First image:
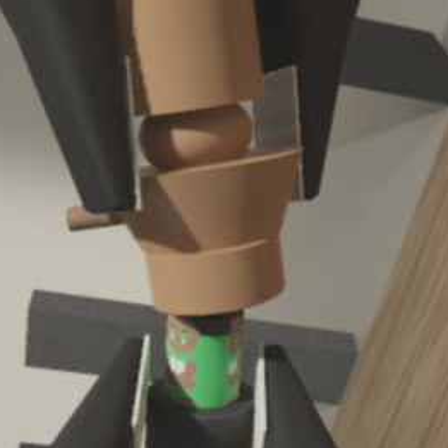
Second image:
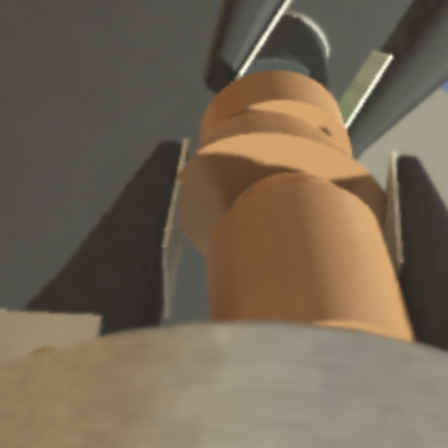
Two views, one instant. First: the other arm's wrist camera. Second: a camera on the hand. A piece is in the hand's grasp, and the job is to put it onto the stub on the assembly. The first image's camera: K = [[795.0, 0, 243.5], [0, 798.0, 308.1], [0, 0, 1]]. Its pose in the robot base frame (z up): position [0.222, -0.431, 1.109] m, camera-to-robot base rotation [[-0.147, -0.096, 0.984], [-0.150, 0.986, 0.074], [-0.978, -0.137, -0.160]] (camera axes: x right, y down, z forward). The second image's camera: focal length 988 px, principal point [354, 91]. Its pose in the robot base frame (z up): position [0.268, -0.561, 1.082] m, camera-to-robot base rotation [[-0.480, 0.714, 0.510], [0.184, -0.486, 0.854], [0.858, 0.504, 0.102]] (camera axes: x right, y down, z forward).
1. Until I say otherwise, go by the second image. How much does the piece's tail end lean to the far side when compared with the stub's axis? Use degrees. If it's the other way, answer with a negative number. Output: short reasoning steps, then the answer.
Leading end at [271, 132]
30 mm back along its center line: [292, 239]
If it were straight, that would be at [262, 214]
The difference has a component of 24.4 px to the far side
At about 6.11 px/mm, that's 24.4 / 6.11 = 4.0 mm
Its tail end leans asin(4.0 / 30) = 8° that way, so its leading end points to the near side
Answer: 8
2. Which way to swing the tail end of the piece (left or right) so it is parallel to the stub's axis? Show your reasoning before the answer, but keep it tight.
Leading end at [271, 132]
30 mm back along its center line: [292, 239]
If it were straight, that would be at [262, 214]
The difference has a component of 32.6 px right
At about 6.91 px/mm, that's 32.6 / 6.91 = 4.7 mm
Its tail end leans asin(4.7 / 30) = 9° that way, so its leading end points left
Answer: Left
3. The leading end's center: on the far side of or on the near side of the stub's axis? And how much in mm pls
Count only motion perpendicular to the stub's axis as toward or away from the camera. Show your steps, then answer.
The second image: leading end at [271, 132], stub at [269, 149]
The first image: leading end at [219, 294], stub at [206, 305]
Let g be the gap along the axis, d the offset away from the second image's camera, and s the offset to the right in the second image
s ≈ 0.1 mm
In the second image it looks -3.0 mm out along the axis: 0.41 g + 0.91 d = -3.0
In the first image it looks 2.1 mm out along the axis: 0.95 g + 0.29 d - 0.15 s = 2.1
Solving: g = 3.7 mm, d = -5.0 mm
Answer: 5.0 mm to the near side
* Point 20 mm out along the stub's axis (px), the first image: [212, 201]
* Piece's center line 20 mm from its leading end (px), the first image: [203, 185]
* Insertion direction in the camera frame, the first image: [-0.07, 0.94, 0.33]
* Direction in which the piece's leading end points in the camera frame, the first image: [0.13, 0.95, 0.29]
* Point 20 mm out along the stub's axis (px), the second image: [263, 201]
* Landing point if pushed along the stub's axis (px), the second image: [272, 124]
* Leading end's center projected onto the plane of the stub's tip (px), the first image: [218, 313]
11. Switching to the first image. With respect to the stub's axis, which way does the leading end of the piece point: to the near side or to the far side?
Near side
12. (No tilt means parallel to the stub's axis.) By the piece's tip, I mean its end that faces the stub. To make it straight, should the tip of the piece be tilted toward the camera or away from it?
The tip should be tilted 2° away from the camera.
